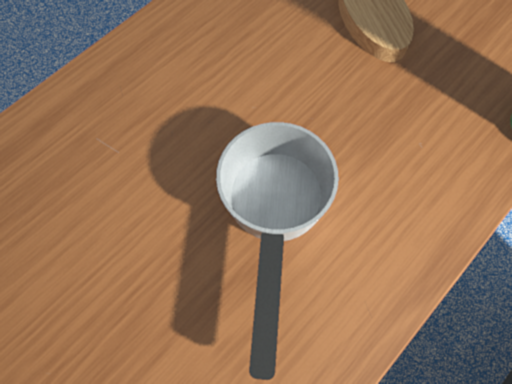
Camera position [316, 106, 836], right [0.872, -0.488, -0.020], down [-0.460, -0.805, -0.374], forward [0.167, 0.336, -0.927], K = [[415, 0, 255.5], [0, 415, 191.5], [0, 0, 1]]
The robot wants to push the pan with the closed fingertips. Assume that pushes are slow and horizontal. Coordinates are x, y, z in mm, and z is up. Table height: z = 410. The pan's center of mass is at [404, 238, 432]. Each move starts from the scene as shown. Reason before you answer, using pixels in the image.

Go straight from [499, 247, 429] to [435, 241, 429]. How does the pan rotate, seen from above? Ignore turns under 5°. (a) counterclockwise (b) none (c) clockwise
Center of mass: [275, 196]
Path: [345, 150] to [299, 181]
Looking along the push, its line passes 1 mm right of the center of mass.
That leaves almost no lever to turn it.
Answer: b

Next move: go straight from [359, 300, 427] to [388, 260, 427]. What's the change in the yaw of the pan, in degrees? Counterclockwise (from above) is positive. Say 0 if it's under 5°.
Center of mass: [275, 196]
Path: [211, 170] to [252, 188]
The line of the push goes through the center of mass.
That leaves almost no lever to turn it.
Answer: 0
